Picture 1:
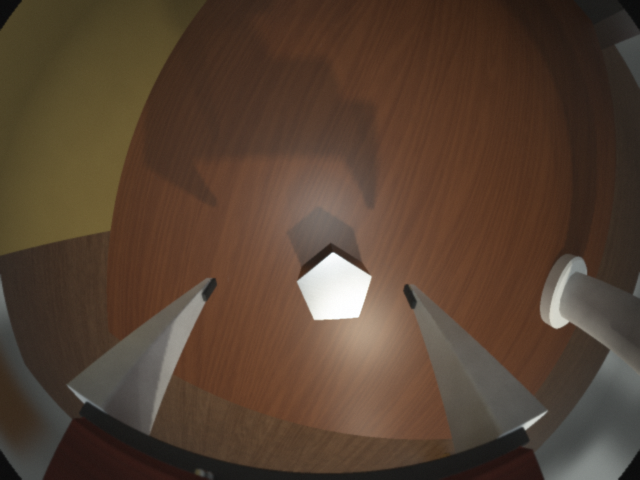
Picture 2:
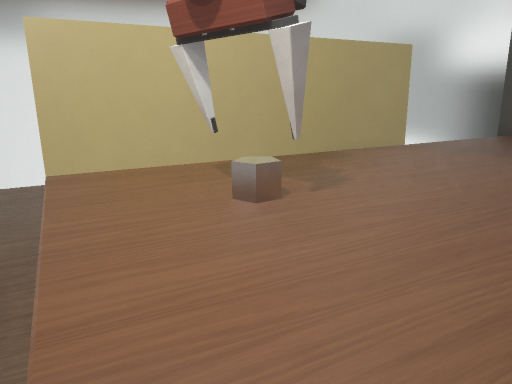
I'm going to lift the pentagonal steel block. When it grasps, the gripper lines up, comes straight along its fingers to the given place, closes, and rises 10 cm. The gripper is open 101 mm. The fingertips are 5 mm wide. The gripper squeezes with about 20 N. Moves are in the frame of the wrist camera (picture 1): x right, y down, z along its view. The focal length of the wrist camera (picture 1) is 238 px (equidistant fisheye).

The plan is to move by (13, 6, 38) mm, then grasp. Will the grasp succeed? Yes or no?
Yes
